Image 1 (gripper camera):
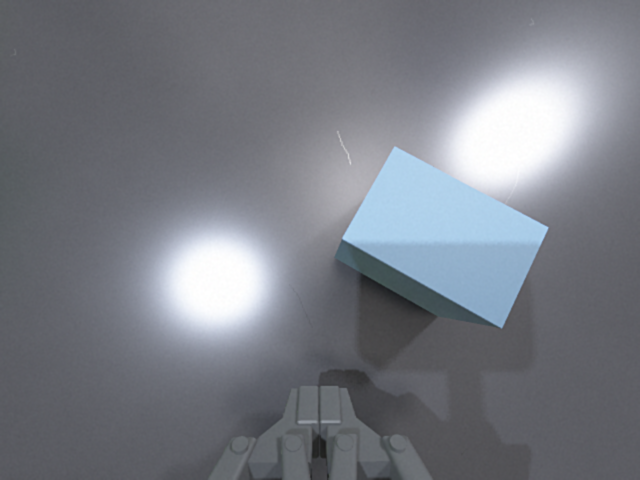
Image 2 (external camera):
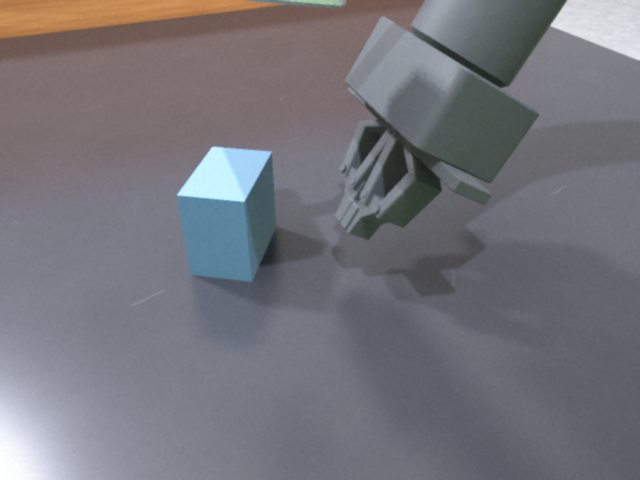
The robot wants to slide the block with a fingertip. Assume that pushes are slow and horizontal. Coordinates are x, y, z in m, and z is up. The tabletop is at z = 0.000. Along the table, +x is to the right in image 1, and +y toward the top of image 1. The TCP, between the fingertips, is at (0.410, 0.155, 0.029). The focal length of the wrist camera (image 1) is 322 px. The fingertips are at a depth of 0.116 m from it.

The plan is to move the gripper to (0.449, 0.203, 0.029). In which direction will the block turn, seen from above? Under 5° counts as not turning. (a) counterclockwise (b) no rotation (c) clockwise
a

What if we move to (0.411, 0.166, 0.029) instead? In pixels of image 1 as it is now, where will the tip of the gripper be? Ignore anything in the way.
(323, 371)

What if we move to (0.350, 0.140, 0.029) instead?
(148, 450)

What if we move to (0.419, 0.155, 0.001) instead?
(340, 381)
